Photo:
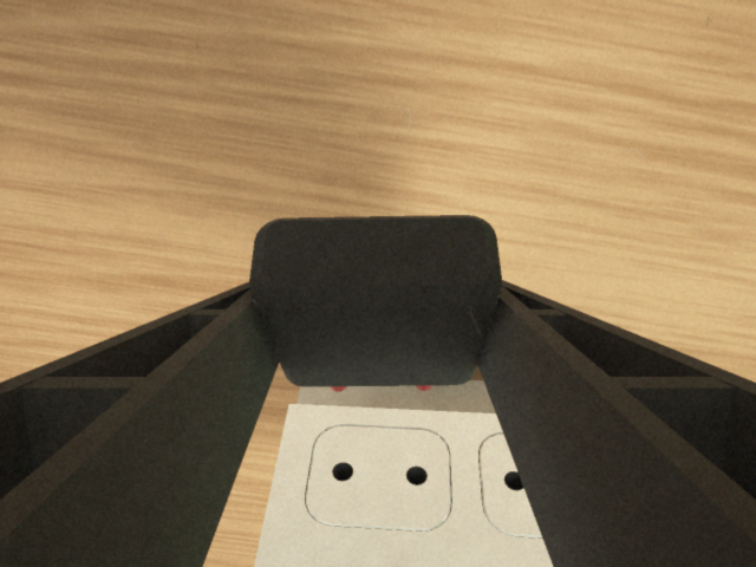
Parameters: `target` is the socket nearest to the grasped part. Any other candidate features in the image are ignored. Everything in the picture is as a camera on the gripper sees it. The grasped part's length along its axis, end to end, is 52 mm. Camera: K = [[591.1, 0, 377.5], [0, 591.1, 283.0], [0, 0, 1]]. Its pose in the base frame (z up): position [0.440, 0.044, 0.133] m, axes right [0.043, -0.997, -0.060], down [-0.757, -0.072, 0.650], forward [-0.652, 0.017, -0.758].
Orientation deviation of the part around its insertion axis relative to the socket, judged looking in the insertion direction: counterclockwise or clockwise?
counterclockwise
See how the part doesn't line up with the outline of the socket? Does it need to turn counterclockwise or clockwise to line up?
clockwise
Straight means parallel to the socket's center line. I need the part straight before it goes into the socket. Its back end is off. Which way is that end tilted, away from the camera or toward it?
Toward the camera.
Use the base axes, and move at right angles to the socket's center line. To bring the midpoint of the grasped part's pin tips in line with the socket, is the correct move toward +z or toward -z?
+z
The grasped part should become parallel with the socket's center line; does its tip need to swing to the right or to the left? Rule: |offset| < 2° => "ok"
ok
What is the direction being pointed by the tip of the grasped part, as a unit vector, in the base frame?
[-0.95, -0.04, -0.32]
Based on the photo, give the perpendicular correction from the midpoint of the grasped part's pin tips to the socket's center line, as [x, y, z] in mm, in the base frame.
[0.0, 0.2, 2.0]
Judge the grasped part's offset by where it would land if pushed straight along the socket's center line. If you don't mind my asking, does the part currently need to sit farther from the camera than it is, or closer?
closer
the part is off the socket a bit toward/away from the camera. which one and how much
away, 2 mm
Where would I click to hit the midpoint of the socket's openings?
(379, 473)
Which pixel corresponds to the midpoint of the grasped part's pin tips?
(381, 382)
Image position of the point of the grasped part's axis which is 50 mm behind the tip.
(375, 260)
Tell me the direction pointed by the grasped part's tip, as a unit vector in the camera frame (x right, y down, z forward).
[0.02, 0.51, 0.86]
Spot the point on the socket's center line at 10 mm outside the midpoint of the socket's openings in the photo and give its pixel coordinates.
(379, 451)
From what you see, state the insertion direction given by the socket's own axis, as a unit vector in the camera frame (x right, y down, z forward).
[0.00, 0.76, 0.65]
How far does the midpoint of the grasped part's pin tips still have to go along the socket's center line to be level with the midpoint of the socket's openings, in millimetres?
34 mm
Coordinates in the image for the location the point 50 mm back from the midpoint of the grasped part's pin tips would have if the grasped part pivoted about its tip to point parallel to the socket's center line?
(382, 188)
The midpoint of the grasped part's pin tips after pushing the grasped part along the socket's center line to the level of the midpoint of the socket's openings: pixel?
(380, 466)
